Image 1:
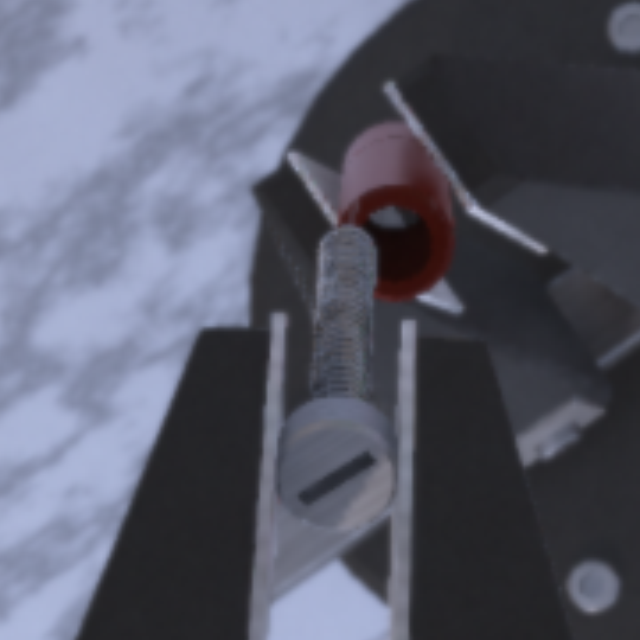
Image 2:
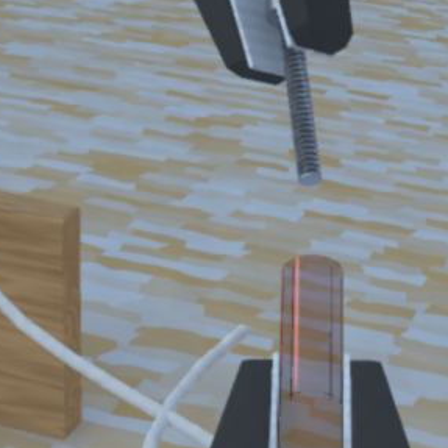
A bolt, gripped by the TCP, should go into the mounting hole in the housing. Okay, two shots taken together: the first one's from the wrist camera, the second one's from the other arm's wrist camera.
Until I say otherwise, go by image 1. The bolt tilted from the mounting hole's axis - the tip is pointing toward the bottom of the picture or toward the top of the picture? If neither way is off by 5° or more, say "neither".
up
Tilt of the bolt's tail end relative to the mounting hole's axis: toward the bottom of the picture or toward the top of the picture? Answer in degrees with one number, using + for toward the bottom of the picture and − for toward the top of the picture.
12
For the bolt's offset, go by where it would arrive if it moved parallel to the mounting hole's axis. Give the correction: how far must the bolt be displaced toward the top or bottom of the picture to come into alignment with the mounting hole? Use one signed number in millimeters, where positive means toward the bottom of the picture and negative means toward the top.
+2.7 mm
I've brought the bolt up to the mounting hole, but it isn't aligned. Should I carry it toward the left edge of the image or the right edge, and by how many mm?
The right edge, 2.5 mm
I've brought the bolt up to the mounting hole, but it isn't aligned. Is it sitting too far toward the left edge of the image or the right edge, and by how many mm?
The left edge, 2.5 mm
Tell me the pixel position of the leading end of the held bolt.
(347, 250)
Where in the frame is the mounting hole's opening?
(394, 244)
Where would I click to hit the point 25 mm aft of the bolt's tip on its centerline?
(336, 469)
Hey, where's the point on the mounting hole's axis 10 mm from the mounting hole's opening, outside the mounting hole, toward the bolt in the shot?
(394, 279)
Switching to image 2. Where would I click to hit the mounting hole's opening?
(312, 269)
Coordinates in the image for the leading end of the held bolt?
(310, 180)
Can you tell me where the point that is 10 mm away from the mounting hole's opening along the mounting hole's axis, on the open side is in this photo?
(313, 198)
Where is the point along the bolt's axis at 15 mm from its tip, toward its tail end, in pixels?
(296, 73)
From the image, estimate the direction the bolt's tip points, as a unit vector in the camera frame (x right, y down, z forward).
[0.11, 0.94, -0.33]
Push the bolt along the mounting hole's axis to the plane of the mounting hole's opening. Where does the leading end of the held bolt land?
(308, 287)
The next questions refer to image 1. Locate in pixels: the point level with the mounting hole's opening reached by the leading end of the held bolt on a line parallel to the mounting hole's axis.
(352, 198)
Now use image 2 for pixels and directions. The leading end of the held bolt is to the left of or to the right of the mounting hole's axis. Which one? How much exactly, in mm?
left, 0.4 mm
